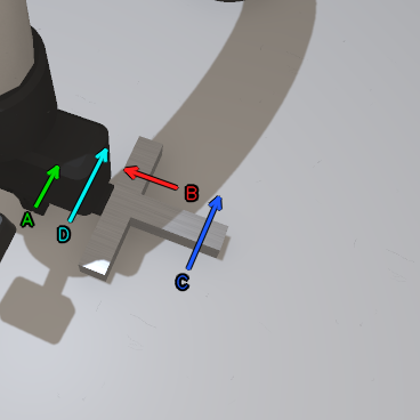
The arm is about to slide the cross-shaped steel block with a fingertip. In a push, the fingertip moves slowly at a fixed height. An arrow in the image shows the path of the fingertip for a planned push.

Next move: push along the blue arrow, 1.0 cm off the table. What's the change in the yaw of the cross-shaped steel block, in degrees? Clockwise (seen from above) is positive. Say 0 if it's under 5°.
-31
